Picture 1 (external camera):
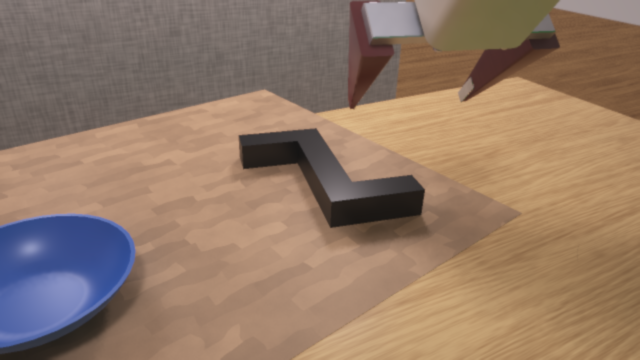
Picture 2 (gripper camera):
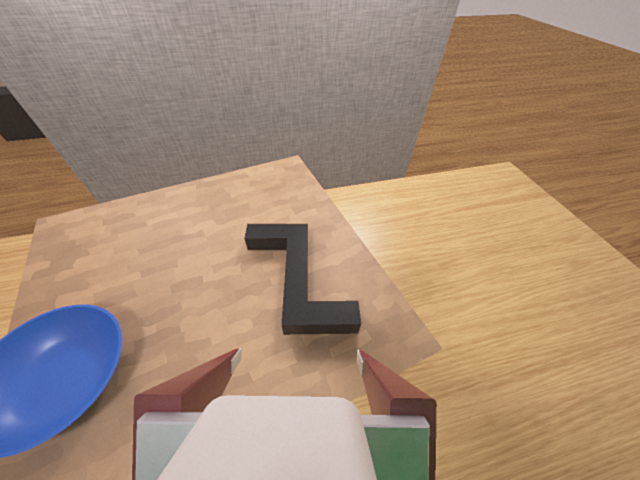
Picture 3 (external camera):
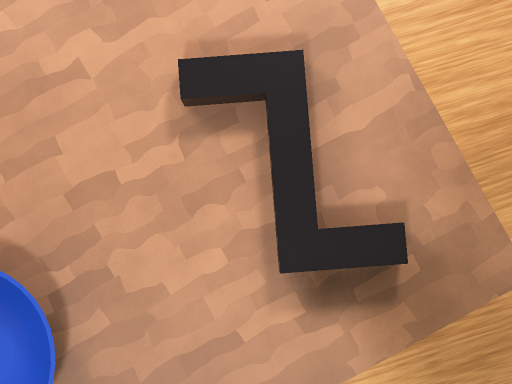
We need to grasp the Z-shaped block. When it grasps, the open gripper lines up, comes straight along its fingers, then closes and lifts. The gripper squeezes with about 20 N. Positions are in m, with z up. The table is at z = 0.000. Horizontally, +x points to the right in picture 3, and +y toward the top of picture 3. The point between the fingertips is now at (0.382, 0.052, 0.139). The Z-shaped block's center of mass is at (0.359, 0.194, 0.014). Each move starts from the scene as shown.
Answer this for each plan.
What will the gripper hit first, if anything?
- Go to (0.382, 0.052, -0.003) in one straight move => The table
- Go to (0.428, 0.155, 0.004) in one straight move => The Z-shaped block
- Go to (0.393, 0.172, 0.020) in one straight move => The Z-shaped block
